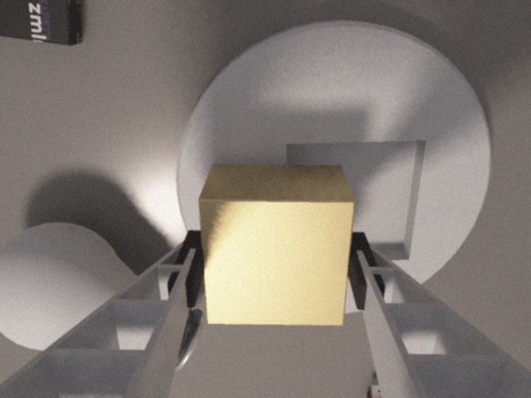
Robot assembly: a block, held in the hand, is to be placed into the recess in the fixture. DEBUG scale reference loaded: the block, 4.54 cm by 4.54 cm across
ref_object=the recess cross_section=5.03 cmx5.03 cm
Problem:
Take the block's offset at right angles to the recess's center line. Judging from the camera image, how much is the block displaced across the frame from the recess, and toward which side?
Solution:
29.1 mm toward the left
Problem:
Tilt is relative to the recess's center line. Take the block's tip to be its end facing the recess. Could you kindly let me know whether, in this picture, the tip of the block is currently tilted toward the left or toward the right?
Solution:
The tip is tilted toward the right.
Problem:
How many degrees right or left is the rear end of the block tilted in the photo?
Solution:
2° left.
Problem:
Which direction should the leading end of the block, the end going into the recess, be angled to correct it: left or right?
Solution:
left
